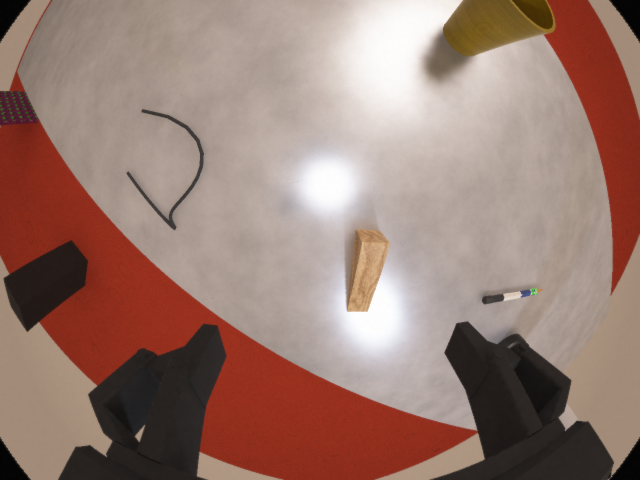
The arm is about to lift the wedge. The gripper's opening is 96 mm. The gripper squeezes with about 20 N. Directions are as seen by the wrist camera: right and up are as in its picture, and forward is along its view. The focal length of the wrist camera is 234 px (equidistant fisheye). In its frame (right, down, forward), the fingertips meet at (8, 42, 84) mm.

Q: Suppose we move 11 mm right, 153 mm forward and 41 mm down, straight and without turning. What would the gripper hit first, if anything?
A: Nothing

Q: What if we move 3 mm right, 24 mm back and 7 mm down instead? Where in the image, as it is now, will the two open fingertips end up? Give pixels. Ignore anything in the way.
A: (206, 388) and (481, 376)

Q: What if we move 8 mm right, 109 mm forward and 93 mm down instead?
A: (286, 381) and (386, 379)
